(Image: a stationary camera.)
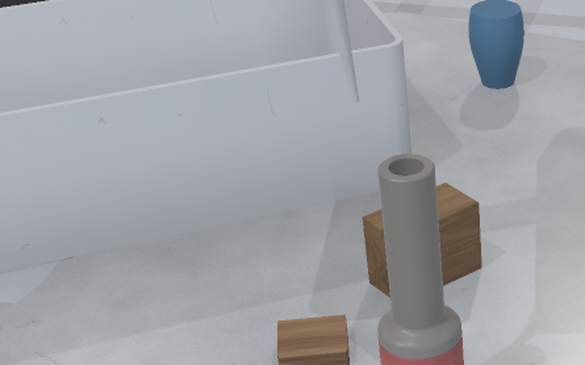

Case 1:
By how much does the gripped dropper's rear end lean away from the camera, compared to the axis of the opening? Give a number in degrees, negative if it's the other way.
-1
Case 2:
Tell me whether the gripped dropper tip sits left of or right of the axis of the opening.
Left
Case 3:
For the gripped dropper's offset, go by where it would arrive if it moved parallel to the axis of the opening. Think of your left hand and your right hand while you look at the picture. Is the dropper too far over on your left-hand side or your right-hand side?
It's too far over on the left-hand side.
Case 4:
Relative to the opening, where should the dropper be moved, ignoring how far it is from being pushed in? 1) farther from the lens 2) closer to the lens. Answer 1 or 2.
1
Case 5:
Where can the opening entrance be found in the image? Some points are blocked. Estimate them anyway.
(406, 166)
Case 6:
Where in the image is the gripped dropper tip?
(356, 101)
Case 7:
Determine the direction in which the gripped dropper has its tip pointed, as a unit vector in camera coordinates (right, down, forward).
[0.10, 0.77, 0.64]
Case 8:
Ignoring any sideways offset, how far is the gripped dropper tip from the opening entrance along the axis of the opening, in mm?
21 mm
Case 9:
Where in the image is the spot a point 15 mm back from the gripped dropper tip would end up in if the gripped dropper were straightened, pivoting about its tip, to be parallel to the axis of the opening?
(350, 44)
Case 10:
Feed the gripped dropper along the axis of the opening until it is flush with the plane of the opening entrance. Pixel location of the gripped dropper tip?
(364, 174)
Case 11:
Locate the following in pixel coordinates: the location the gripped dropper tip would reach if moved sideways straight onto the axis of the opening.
(400, 93)
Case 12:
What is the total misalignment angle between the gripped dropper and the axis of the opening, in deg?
6°
